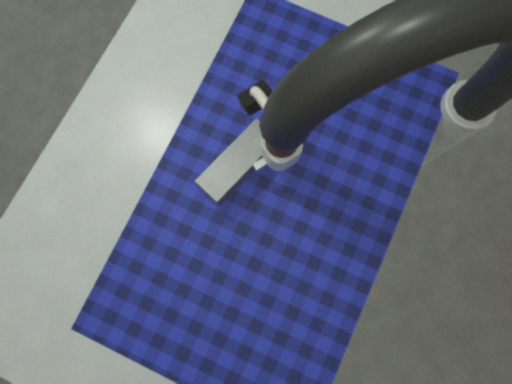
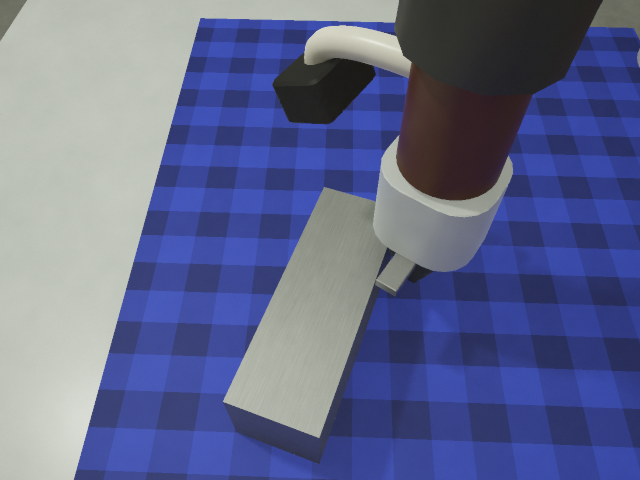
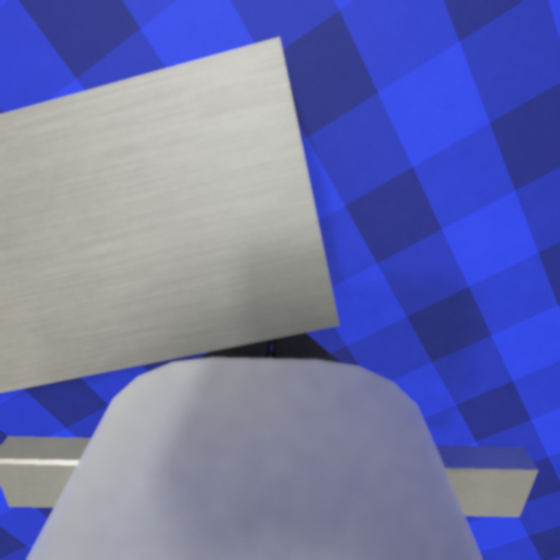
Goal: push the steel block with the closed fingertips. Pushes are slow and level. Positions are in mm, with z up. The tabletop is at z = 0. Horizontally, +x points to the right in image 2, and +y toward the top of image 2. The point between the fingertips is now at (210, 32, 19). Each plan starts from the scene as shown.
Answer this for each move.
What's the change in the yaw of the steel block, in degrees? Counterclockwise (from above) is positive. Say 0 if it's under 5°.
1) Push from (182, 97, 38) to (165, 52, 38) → 0
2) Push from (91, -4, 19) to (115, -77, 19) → 18
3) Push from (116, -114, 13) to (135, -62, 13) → 0
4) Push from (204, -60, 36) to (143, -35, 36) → -20
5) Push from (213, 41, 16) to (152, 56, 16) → 39
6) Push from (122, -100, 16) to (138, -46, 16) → 0
